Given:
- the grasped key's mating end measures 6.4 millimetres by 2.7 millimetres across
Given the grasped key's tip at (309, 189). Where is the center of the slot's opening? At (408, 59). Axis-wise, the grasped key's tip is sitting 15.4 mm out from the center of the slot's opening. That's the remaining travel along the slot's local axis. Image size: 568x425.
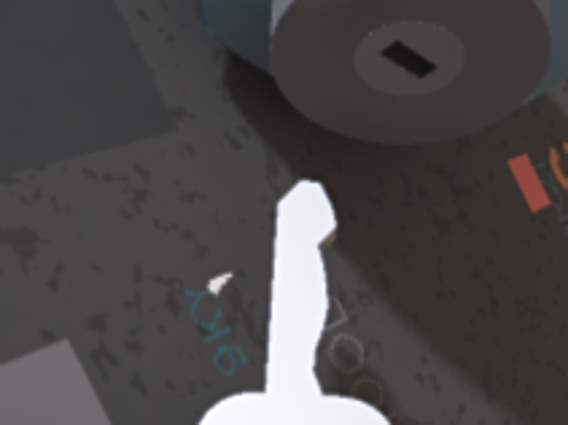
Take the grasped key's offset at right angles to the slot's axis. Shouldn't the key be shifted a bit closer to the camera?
Yes
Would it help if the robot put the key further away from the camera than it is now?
No
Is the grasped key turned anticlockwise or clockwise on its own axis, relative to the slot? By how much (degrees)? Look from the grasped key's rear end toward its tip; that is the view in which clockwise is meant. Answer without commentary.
39.9° anticlockwise
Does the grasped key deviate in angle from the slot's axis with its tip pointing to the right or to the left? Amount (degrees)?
0.6° right
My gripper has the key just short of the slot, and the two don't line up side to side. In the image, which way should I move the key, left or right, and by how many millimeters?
Right, 10.9 mm
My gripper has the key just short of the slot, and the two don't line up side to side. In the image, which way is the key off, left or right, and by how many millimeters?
Left, 10.9 mm
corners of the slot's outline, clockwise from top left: (378, 52), (397, 39), (438, 67), (420, 79)
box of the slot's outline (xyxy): [378, 39, 438, 79]
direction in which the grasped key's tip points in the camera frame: [0.04, -0.89, 0.45]
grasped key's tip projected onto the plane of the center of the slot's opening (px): (313, 79)
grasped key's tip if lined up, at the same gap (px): (409, 172)
